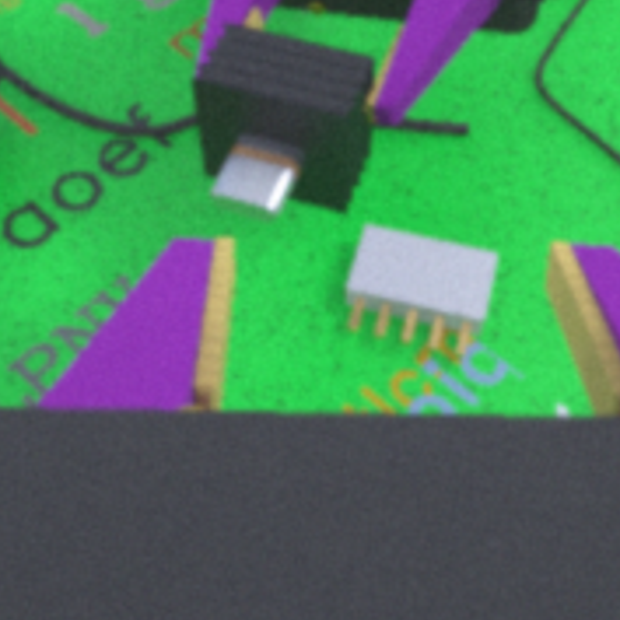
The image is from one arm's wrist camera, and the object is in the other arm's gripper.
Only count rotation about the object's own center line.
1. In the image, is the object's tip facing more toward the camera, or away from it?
Toward
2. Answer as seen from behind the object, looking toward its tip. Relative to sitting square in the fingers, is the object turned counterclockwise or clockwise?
Counterclockwise
